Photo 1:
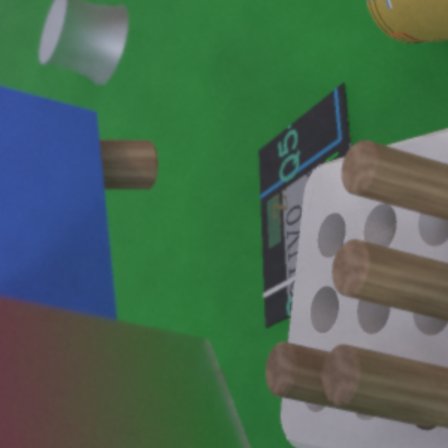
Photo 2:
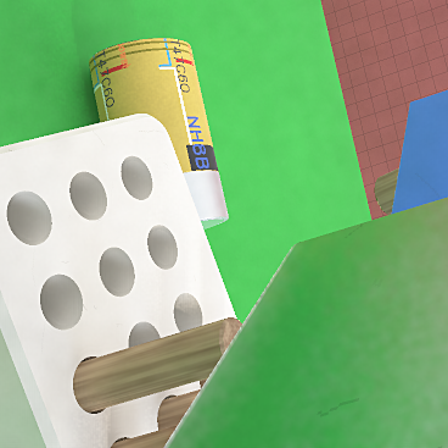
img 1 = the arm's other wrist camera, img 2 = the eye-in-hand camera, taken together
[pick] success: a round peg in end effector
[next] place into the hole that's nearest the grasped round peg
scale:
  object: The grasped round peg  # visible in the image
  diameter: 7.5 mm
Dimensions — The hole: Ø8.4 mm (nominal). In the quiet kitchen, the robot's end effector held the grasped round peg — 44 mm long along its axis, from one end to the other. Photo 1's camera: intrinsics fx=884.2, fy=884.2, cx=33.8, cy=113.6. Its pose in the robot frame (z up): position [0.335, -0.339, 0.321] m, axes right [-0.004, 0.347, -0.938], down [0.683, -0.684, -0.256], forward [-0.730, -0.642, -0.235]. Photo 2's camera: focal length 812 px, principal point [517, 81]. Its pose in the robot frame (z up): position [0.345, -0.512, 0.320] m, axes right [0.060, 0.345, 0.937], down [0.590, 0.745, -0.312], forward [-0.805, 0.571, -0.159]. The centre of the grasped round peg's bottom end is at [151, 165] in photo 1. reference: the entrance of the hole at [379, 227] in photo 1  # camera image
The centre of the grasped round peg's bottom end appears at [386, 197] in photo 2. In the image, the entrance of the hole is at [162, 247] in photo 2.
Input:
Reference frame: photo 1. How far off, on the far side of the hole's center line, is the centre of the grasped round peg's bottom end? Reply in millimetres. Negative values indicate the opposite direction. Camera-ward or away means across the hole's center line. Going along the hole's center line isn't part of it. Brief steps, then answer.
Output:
Photo 1: tip at [151, 165], hole at [379, 227]
Photo 2: tip at [386, 197], hole at [162, 247]
Let g be the gap along the axis, d the offset away from photo 1's camera, and s the offset downward in photo 1
s ≈ -0.3 mm
In photo 1 it looks 33.4 mm out along the axis: 0.81 g + 0.59 d = 33.4
In photo 2 it looks 3.8 mm across the axis (down is positive): -0.99 d - 0.15 s = 3.8
Solving: g = 44.0 mm, d = -3.8 mm
Final answer: -3.8
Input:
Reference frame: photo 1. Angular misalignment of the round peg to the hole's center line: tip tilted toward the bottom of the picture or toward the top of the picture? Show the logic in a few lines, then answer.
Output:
Tip at [151, 165]
10 mm back along its center line: [87, 163]
If it were straight, that would be at [90, 149]
The difference has a component of 15.3 px toward the bottom of the picture
At about 6.66 px/mm, that's 15.3 / 6.66 = 2.3 mm
Its back end leans asin(2.3 / 10) = 13° that way, so its tip points toward the top of the picture
Final answer: up
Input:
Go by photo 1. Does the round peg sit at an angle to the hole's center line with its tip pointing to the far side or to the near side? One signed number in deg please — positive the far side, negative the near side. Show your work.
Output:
Tip at [151, 165]
10 mm back along its center line: [87, 163]
If it were straight, that would be at [90, 149]
The difference has a component of 1.4 px to the far side
At about 2.03 px/mm, that's 1.4 / 2.03 = 0.7 mm
Its back end leans asin(0.7 / 10) = 4° that way, so its tip points to the near side
Final answer: -4
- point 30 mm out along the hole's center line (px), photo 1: [221, 185]
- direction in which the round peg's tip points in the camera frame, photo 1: [0.99, 0.03, 0.17]
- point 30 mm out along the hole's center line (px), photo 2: [309, 199]
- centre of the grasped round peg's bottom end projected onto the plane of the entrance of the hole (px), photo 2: [167, 267]
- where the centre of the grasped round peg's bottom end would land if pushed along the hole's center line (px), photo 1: [394, 230]
